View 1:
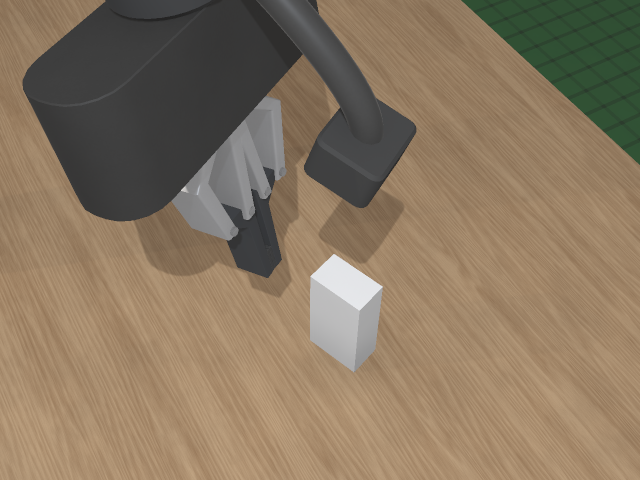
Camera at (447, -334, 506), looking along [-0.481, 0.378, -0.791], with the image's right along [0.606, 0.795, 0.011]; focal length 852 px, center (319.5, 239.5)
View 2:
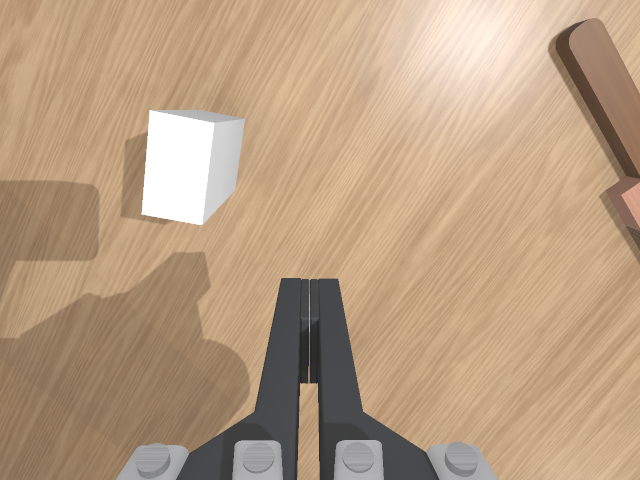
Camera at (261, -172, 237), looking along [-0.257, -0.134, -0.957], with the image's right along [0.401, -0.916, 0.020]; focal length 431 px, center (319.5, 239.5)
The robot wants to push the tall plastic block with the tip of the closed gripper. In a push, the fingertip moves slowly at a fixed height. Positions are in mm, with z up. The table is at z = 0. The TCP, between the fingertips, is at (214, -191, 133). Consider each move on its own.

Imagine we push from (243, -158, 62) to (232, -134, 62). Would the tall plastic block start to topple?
Yes

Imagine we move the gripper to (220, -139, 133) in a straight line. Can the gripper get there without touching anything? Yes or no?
Yes
